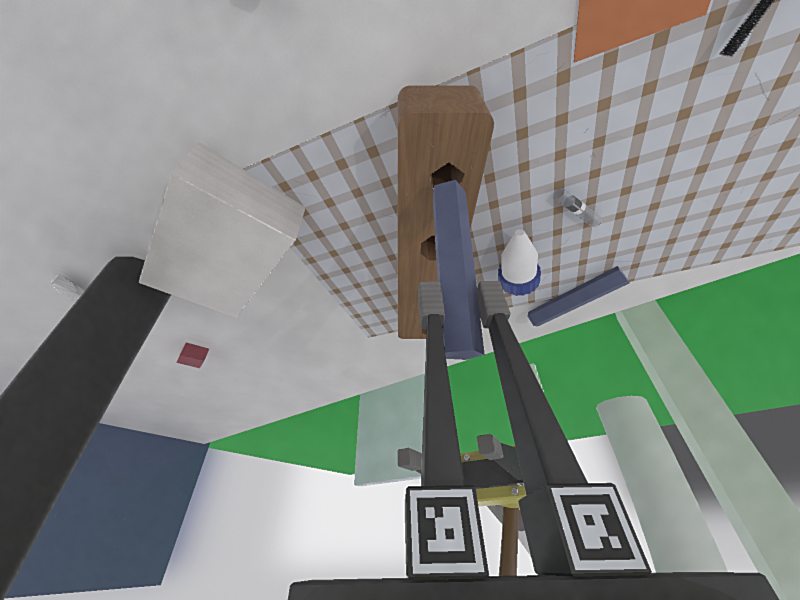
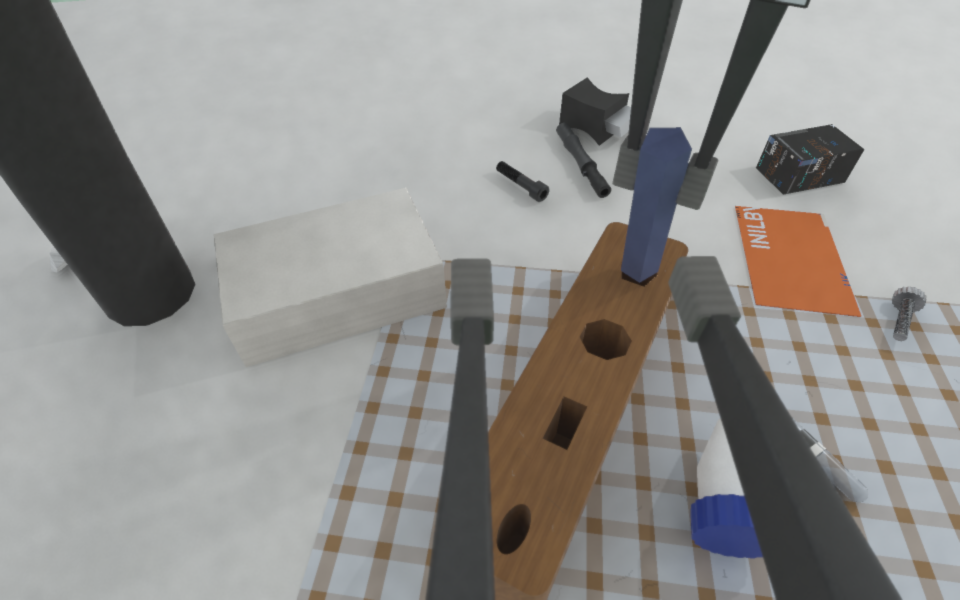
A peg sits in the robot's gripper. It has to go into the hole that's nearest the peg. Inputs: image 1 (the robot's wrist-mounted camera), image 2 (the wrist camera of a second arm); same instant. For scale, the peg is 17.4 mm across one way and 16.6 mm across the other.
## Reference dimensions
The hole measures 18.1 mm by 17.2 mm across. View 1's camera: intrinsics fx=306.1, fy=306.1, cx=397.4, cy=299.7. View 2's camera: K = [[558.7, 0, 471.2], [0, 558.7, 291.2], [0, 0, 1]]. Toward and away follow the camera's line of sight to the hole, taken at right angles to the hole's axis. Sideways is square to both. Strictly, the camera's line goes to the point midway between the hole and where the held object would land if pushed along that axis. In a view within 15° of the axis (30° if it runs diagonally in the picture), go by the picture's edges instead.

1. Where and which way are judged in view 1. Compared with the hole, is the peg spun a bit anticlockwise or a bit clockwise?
clockwise
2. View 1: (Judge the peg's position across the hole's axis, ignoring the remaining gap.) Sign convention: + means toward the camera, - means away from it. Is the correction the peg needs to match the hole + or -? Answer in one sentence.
The correction is +.
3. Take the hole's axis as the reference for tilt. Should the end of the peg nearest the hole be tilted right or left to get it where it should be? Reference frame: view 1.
left
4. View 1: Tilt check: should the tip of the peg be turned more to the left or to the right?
left
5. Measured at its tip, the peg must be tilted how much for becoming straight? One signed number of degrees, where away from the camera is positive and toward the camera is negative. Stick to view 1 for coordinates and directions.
+14°
